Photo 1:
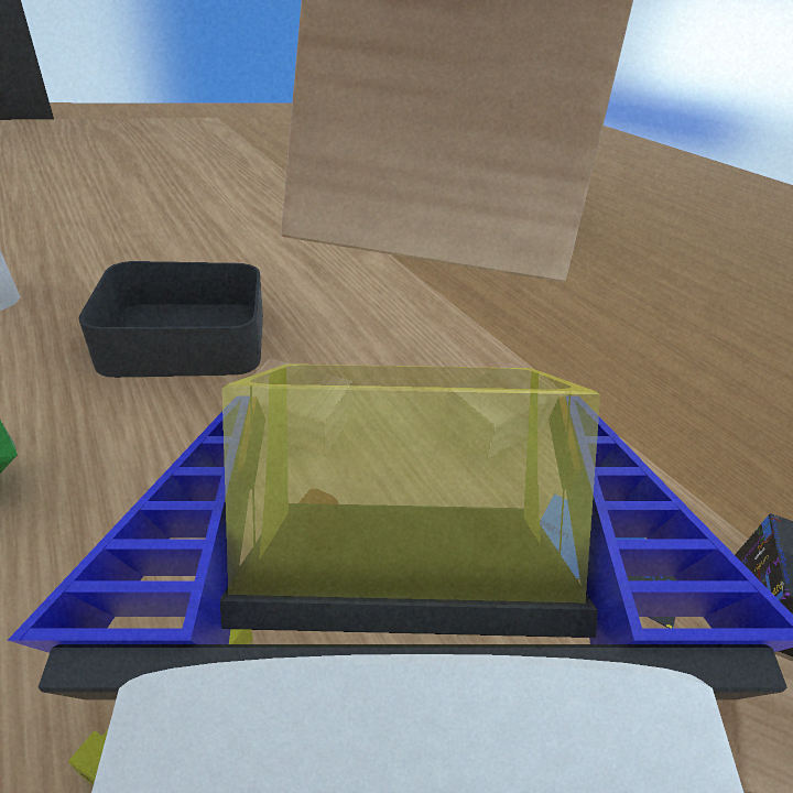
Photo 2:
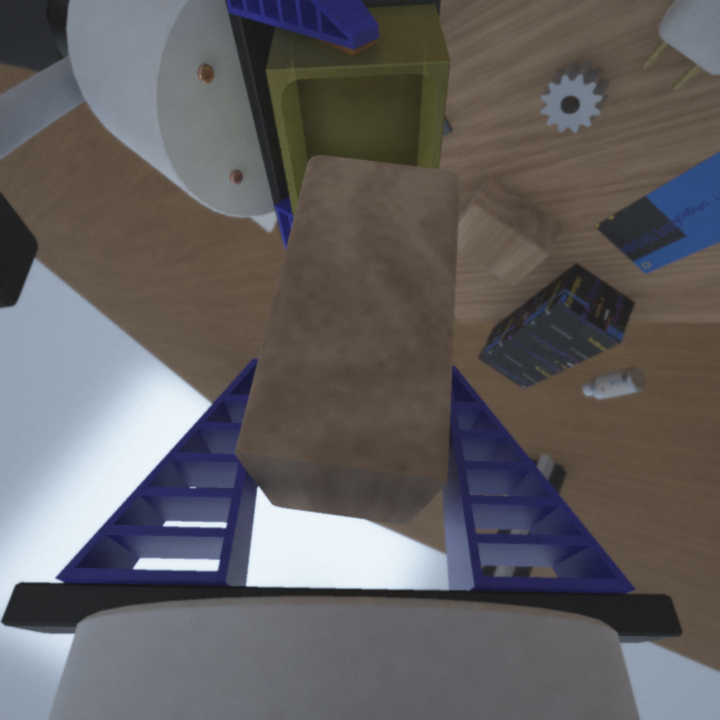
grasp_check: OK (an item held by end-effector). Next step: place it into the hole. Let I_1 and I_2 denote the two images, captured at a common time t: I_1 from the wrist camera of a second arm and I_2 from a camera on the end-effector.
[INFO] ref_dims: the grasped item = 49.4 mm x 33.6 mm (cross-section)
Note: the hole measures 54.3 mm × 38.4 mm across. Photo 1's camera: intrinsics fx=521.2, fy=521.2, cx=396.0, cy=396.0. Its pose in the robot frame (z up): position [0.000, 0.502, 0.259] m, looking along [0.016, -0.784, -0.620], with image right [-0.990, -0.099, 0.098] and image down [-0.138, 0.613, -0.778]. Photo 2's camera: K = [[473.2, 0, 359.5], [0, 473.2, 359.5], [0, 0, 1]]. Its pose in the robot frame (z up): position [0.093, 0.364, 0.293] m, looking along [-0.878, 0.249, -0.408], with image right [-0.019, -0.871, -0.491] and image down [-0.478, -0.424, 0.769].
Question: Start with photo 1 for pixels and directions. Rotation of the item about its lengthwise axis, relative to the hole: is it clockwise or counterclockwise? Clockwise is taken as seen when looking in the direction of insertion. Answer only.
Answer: clockwise

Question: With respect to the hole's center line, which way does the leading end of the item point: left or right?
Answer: left

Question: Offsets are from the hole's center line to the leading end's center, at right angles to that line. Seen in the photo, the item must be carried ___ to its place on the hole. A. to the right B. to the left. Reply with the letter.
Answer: B

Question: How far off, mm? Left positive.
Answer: -2.7 mm

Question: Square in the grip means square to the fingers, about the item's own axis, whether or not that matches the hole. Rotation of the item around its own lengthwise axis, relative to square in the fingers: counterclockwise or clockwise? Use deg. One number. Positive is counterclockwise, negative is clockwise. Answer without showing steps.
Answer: 0

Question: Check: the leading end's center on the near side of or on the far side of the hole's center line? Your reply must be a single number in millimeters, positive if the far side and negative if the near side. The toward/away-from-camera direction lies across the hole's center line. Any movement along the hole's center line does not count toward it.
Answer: 3.5

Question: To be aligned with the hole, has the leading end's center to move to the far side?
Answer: no

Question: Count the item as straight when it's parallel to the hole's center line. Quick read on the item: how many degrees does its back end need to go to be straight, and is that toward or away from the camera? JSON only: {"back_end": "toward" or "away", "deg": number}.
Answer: {"back_end": "away", "deg": 8}

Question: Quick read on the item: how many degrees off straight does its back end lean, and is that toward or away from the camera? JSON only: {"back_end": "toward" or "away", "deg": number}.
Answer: {"back_end": "toward", "deg": 8}

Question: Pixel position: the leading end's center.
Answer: (425, 258)

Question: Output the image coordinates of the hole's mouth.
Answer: (409, 374)

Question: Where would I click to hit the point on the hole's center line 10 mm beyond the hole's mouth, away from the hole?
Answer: (410, 323)

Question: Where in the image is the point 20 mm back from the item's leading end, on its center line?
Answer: (443, 148)

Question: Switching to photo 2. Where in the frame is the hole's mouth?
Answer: (362, 178)

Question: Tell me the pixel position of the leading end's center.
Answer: (376, 239)

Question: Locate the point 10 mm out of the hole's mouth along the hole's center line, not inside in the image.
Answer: (362, 200)

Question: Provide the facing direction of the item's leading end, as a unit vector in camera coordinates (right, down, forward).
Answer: [0.13, -0.88, 0.45]

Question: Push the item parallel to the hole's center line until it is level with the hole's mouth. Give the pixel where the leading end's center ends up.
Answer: (374, 187)

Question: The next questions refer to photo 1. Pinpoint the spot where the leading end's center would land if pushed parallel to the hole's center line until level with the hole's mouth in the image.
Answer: (422, 373)

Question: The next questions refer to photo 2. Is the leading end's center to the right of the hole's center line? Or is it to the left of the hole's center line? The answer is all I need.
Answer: right

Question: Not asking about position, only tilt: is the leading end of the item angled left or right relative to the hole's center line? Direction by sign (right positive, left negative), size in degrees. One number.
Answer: 8
